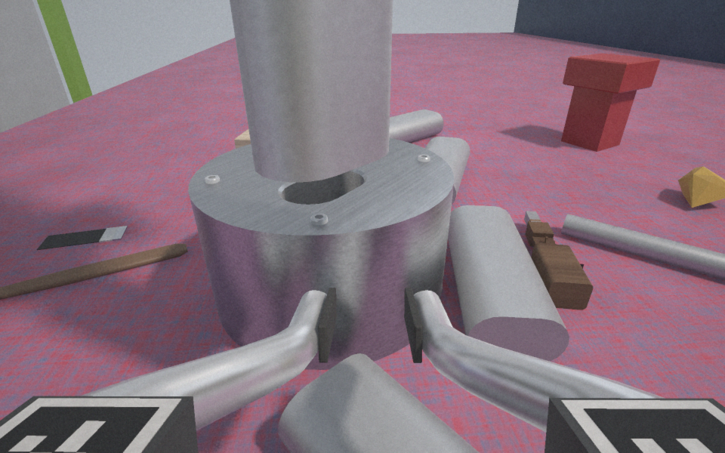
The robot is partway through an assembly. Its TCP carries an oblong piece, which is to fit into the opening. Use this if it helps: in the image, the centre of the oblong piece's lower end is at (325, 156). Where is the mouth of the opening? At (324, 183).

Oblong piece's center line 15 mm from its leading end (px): (321, 85)
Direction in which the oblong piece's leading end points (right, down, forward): [0.00, 0.87, 0.49]
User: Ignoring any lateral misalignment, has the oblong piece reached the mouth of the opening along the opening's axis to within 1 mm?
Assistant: No
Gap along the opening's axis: 24.9 mm
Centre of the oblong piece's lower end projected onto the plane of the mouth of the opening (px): (330, 250)
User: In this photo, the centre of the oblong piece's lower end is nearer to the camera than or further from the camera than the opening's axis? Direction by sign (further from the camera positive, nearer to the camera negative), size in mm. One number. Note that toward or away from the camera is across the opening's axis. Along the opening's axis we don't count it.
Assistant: -42.5
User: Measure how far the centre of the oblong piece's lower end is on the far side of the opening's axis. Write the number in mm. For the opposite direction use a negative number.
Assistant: -42.5
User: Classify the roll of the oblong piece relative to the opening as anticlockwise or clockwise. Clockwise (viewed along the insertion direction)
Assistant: Clockwise
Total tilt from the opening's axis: 0°
